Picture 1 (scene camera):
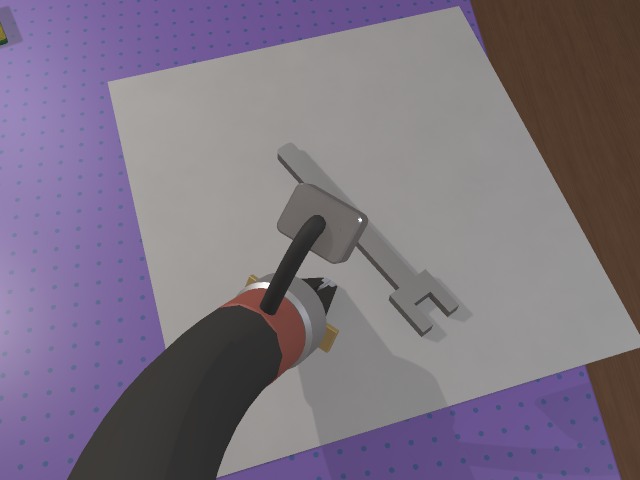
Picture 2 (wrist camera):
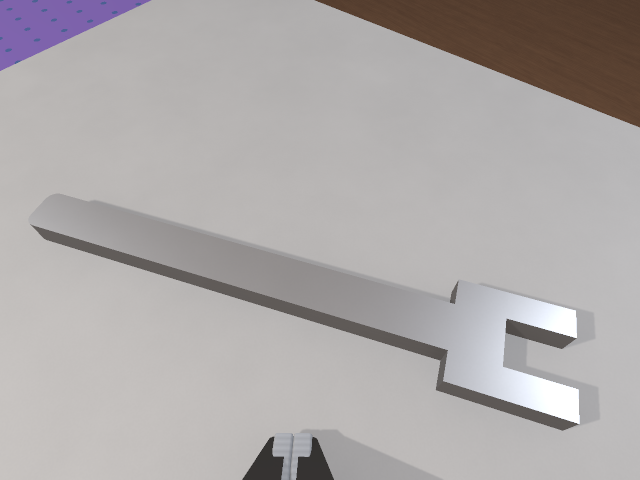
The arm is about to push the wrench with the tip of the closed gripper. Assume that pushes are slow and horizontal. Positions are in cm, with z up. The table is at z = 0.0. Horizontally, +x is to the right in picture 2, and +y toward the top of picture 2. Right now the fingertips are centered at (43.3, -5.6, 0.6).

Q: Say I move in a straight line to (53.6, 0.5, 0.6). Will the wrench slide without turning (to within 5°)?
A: No.

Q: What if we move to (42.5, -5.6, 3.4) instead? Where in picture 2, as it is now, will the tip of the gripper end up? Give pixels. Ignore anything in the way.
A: (261, 423)

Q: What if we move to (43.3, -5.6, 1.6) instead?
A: (291, 435)
